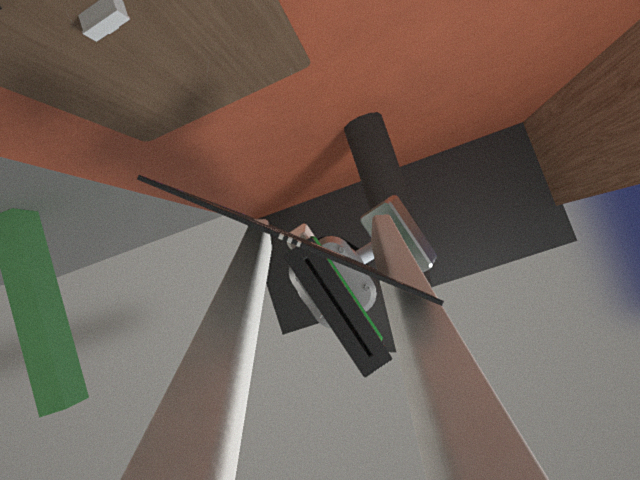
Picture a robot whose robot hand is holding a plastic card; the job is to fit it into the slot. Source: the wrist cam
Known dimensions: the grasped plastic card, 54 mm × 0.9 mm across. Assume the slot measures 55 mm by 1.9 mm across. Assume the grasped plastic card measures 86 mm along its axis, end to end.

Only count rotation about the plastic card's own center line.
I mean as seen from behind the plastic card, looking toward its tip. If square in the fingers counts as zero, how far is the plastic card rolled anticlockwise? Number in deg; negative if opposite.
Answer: -25
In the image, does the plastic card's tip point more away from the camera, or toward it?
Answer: Away
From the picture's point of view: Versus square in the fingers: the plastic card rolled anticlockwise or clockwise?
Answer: Clockwise
